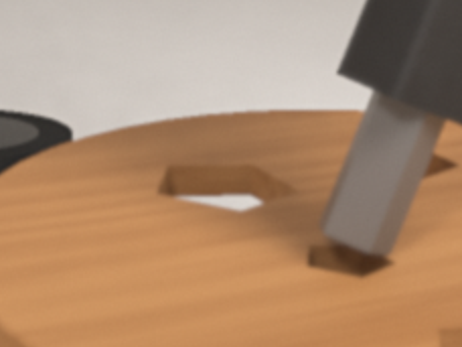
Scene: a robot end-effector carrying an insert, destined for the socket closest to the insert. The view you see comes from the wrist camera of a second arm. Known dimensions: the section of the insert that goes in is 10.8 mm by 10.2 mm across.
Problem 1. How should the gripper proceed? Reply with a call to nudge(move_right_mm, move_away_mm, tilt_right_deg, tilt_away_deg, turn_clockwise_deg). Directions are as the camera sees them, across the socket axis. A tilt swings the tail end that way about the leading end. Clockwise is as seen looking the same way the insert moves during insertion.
nudge(-0.3, 0.0, -17, -14, 6)
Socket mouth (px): (347, 259)
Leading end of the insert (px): (351, 242)
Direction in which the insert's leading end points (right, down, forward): [-0.38, 0.92, 0.06]
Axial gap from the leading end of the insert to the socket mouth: 3 mm
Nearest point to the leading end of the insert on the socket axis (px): (349, 241)
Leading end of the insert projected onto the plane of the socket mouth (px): (350, 259)
